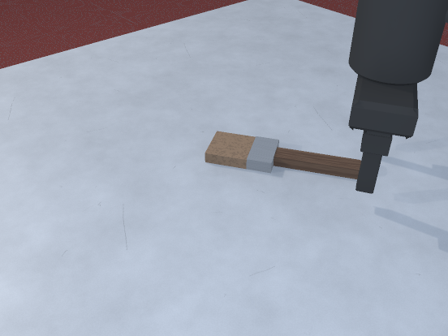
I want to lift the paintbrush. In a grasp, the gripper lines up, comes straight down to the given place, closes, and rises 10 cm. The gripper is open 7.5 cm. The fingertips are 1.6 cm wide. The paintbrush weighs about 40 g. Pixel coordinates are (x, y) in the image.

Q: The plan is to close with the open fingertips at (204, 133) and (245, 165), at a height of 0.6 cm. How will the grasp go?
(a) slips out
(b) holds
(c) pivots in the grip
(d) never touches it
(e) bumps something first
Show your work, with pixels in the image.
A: Way in: a finger hits the paintbrush at (251, 157).
Answer: e
